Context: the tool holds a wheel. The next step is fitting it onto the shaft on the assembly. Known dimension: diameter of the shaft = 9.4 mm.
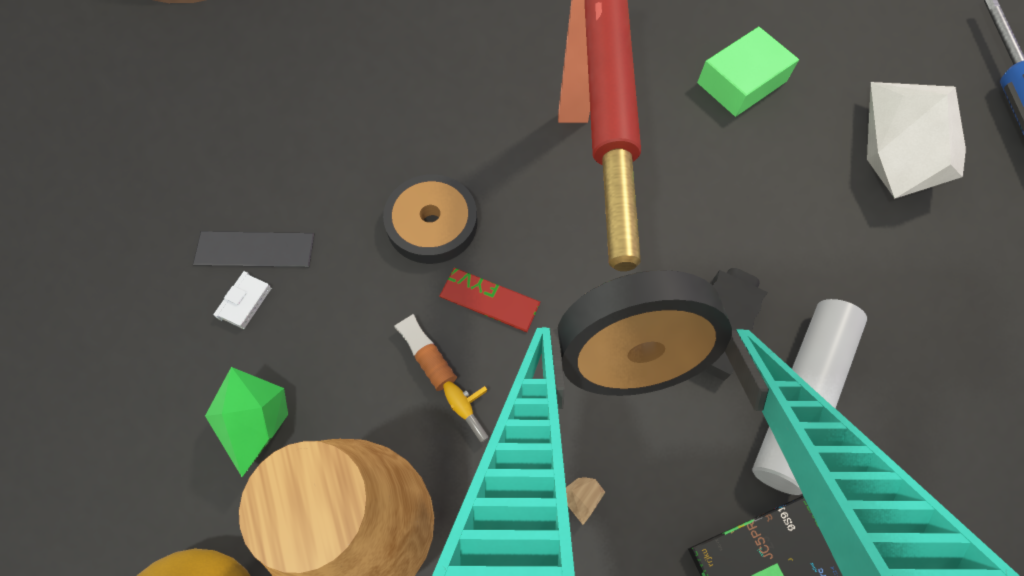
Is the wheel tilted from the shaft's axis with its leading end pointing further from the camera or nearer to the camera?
Further

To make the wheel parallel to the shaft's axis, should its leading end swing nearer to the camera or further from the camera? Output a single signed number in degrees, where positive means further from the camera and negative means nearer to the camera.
-13

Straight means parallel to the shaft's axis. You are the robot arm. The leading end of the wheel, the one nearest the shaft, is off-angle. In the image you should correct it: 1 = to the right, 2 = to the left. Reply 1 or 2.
1

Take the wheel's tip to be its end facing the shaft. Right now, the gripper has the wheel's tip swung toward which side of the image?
Left

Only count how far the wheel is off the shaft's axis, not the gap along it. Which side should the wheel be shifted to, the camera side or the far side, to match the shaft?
The far side, 5.1 mm.

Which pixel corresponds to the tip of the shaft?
(625, 266)

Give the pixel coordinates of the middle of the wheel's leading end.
(637, 322)

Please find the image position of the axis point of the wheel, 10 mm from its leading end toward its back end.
(646, 352)

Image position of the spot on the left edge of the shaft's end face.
(613, 267)

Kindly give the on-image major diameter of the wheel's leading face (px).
168

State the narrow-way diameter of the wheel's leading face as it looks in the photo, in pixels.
91

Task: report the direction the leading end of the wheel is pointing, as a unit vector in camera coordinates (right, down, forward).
[-0.12, -0.77, 0.62]

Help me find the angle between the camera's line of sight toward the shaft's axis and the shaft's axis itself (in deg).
64

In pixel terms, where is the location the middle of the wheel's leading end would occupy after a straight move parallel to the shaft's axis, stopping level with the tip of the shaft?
(632, 258)

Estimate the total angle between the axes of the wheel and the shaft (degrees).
16
